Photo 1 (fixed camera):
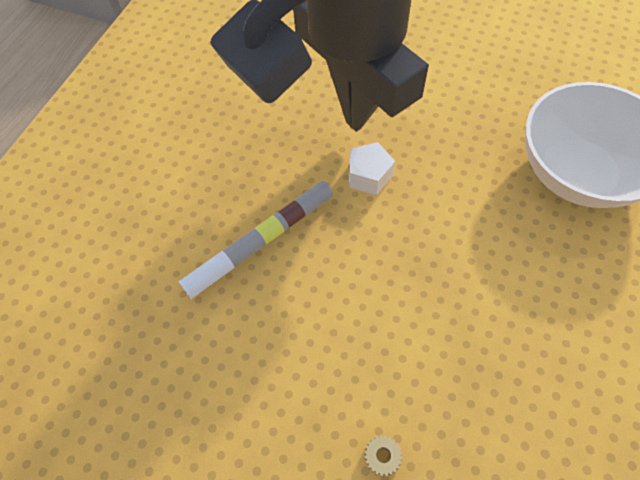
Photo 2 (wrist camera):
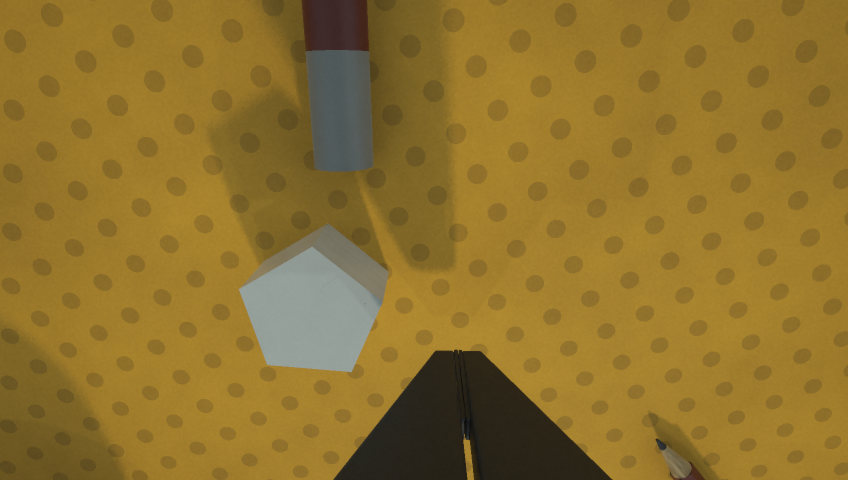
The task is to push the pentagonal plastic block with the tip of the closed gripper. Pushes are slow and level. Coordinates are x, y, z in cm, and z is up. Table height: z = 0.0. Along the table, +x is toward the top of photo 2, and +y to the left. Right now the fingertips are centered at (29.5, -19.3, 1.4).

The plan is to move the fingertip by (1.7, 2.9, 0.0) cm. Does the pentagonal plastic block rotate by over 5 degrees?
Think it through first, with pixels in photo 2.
The push goes from (457, 358) to (357, 306).
In photo 2, it goes mostly left.
The center of mass is at (318, 299). Projected to the push's height, it's at (316, 304).
The push's line passes above the center of mass.
Pushing left, above the center of mass, turns it counterclockwise.
Answer: Yes

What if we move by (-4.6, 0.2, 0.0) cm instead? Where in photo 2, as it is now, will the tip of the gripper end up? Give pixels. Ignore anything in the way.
(448, 479)

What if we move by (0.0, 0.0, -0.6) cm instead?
(456, 347)

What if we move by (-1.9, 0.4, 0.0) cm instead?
(444, 411)

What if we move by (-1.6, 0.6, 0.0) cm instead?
(437, 402)

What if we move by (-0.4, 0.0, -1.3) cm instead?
(455, 348)
